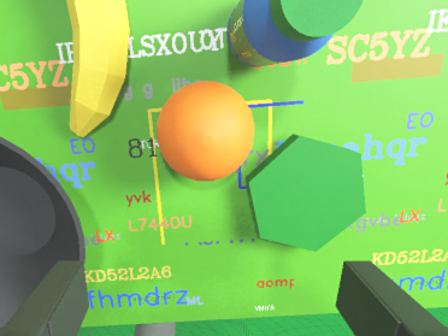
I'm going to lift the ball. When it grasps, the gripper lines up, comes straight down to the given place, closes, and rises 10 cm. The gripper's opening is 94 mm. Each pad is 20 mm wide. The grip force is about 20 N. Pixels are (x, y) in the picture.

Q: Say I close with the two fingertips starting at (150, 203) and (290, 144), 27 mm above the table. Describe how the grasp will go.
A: It slips out as the fingers close.
